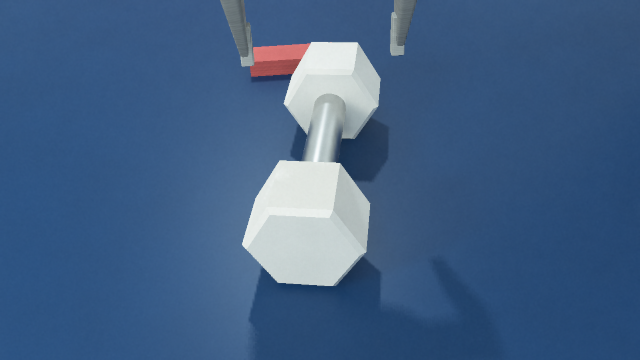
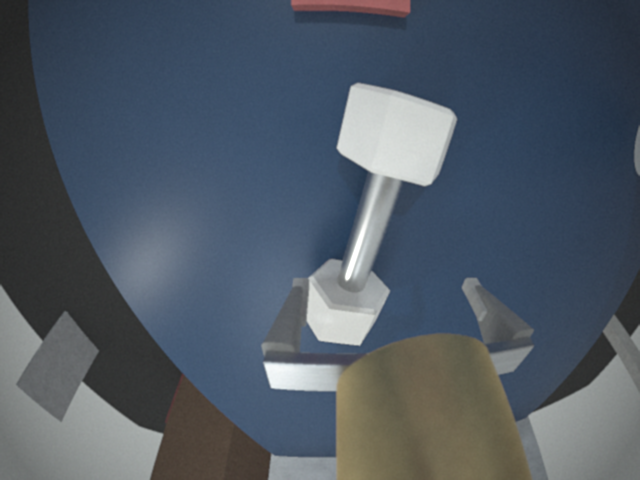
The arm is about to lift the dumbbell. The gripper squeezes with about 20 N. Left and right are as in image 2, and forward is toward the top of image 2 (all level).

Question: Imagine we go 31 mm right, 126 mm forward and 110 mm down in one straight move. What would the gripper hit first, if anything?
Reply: The dumbbell
